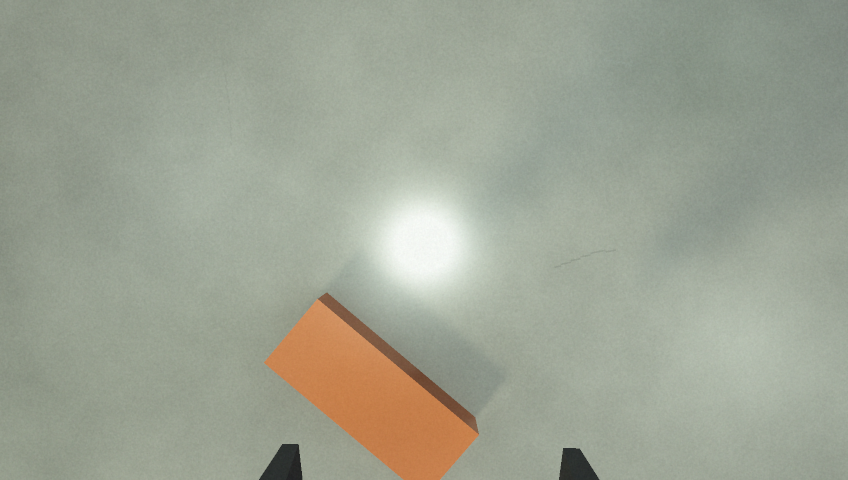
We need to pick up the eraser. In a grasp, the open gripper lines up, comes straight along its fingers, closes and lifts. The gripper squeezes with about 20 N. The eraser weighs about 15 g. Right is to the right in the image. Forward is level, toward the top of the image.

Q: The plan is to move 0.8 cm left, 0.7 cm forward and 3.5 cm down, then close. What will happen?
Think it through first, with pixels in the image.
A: Open fingertips: [304, 382] and [503, 384]
Their height above the table: 0.8 cm
Way in: a finger hits the eraser at [299, 390].
Answer: A finger hits the eraser on the way in.

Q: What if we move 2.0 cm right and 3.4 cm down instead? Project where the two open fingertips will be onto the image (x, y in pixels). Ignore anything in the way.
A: [399, 409] and [600, 411]
